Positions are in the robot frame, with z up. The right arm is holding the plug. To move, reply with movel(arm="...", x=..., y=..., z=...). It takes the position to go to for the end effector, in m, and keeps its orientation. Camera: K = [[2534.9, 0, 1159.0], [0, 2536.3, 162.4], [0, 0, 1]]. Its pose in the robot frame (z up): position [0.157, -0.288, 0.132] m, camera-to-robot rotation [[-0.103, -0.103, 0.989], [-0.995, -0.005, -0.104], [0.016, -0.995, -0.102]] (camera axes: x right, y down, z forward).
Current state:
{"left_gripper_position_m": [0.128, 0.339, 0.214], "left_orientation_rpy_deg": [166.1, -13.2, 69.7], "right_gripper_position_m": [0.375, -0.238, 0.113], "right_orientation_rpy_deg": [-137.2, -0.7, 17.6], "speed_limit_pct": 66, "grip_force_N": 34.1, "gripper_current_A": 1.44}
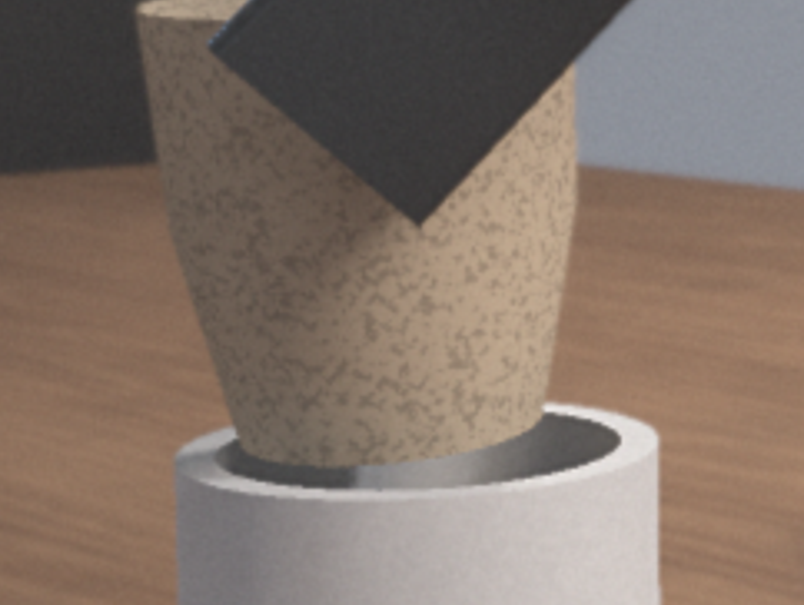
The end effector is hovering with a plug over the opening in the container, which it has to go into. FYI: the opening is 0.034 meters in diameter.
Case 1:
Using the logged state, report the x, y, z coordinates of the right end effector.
[0.375, -0.238, 0.113]
